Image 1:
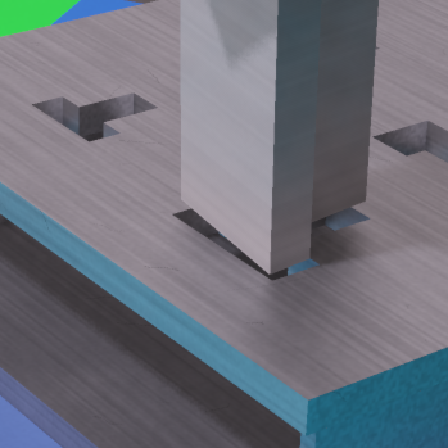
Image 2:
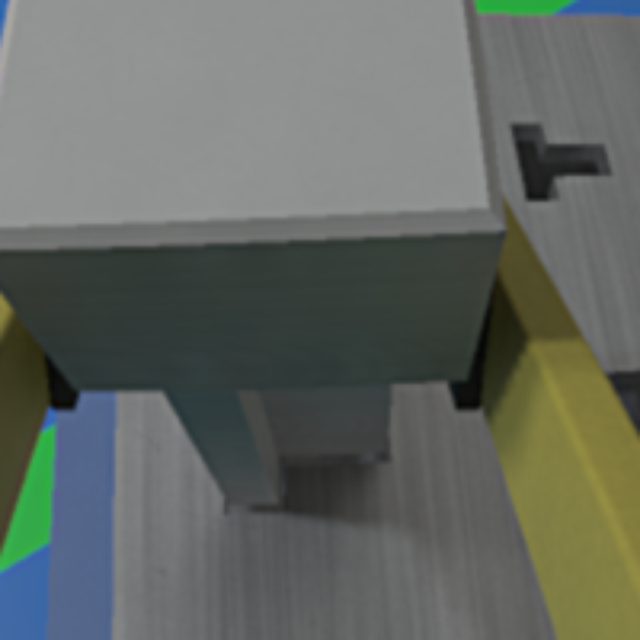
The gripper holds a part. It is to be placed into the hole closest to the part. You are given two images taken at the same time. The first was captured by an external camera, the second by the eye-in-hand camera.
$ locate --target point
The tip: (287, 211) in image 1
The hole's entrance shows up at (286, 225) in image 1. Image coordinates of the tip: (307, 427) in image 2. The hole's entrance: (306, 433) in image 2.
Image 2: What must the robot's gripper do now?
Swing the part's top 5° right and 6° away from the camera, pivoting on its tip. Turn it 2° counterclockwise, as seen from its top. Then push it straight in.
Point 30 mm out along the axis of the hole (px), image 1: (297, 33)
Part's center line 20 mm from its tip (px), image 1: (291, 93)
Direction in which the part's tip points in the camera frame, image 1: [-0.02, 0.78, 0.62]
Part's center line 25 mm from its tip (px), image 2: (296, 369)
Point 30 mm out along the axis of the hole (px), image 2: (317, 341)
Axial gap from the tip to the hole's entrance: 2.3 mm
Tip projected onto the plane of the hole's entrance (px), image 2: (306, 433)
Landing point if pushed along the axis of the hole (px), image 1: (286, 225)
